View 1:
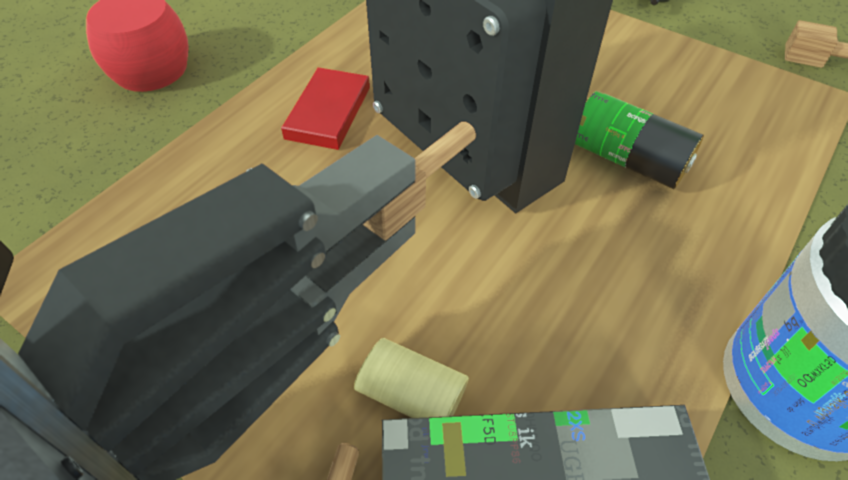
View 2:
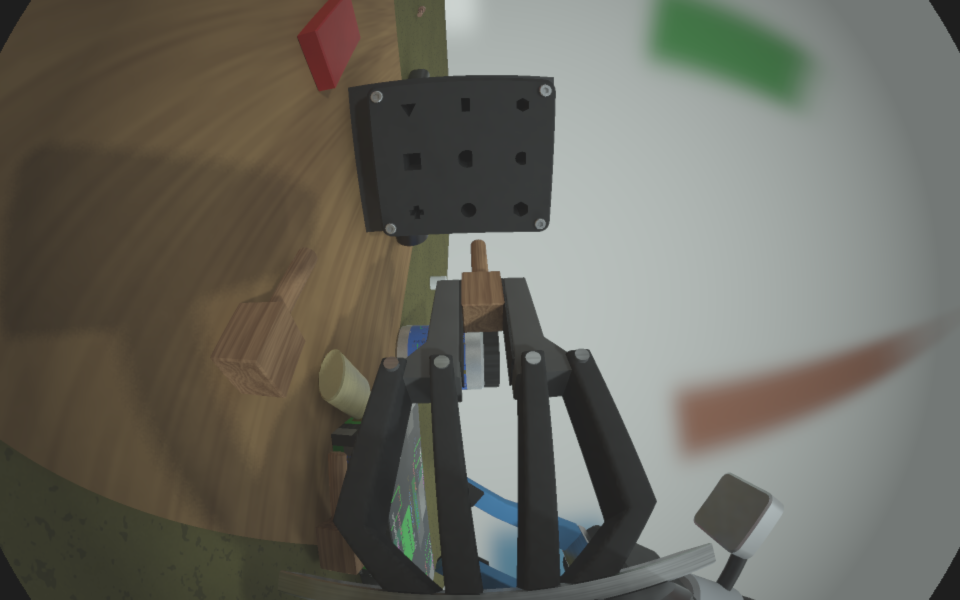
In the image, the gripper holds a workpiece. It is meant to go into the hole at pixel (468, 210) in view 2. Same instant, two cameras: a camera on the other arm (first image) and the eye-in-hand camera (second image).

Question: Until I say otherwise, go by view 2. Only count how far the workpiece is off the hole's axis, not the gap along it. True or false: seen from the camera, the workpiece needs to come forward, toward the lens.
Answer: True
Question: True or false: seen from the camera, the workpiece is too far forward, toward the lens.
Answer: False
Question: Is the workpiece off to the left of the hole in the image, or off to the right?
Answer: It's off to the right.
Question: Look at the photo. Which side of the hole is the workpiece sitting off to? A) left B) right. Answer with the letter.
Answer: B
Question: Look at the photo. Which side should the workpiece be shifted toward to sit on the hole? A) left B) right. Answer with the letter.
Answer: A
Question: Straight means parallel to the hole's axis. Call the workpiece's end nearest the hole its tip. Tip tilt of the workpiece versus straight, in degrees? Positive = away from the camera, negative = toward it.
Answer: -9.7°
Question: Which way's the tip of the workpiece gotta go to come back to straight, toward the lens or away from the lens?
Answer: Away
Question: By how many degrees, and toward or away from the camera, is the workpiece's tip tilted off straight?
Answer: 9.7 degrees, toward the camera.
